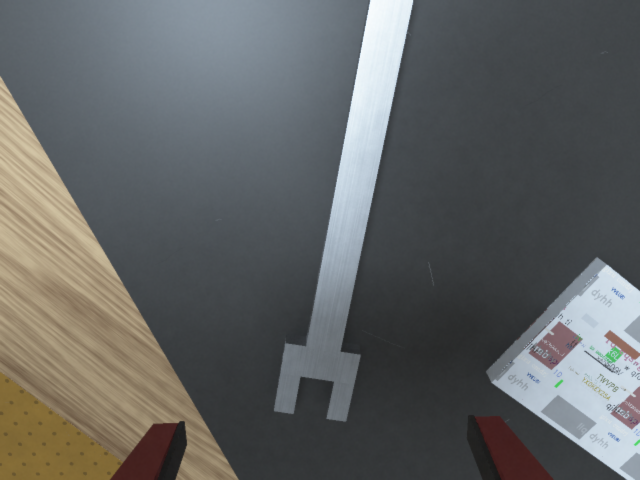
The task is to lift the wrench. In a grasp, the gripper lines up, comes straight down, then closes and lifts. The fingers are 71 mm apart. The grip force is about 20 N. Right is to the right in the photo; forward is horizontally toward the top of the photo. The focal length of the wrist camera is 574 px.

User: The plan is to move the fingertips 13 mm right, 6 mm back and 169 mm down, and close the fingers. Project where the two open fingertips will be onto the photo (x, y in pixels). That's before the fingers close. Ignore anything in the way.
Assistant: (279, 243) and (412, 240)

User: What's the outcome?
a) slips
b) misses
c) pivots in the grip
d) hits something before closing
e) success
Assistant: e

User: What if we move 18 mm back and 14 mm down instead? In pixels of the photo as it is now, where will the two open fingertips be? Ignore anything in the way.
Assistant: (201, 454) and (449, 449)
